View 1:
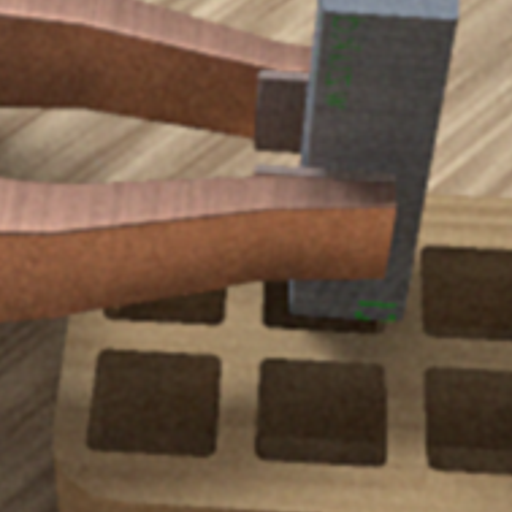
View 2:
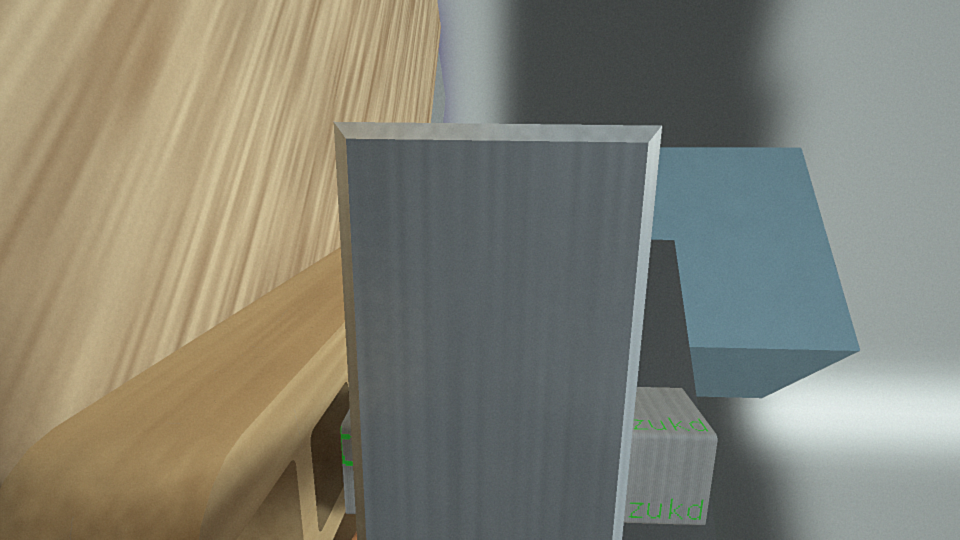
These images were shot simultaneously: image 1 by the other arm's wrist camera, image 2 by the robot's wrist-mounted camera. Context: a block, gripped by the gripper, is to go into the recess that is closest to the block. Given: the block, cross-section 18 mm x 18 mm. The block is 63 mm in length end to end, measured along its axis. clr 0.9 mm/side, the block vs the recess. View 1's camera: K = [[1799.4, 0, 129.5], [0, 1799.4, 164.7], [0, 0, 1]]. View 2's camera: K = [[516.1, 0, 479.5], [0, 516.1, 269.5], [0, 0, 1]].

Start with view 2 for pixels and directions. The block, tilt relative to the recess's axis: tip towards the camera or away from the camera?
Towards
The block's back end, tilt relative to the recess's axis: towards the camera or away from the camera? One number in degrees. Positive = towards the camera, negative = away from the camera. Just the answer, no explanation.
-2
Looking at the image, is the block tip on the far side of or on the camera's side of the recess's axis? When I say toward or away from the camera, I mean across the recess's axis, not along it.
Far side
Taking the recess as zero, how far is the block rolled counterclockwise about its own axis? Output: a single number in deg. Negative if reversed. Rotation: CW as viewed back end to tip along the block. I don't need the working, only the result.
0
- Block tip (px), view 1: (346, 274)
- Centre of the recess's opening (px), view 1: (324, 284)
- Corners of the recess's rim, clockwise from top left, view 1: (265, 236), (384, 242), (386, 335), (260, 328)
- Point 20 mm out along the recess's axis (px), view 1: (330, 199)
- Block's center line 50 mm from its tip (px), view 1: (379, 44)
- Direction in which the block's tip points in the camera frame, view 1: [-0.01, 0.69, 0.72]
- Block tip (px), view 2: (356, 442)
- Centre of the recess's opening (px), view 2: (334, 451)
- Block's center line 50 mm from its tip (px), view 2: (620, 450)
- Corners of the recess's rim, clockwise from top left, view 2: (347, 378), (353, 465), (319, 536), (309, 433)
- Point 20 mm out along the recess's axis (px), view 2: (442, 455)
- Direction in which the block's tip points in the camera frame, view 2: [-1.00, -0.02, 0.03]
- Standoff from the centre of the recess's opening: 3.1 mm
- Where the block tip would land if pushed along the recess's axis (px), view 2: (340, 442)
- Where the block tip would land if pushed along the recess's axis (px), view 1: (345, 286)
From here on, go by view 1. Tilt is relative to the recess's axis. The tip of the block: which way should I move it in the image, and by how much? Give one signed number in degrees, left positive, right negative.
-2°
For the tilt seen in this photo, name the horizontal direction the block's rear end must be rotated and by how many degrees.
Left, 2°
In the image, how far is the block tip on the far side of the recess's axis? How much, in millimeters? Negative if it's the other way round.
0.0
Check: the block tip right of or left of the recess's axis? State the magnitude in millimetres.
Right, 3.5 mm
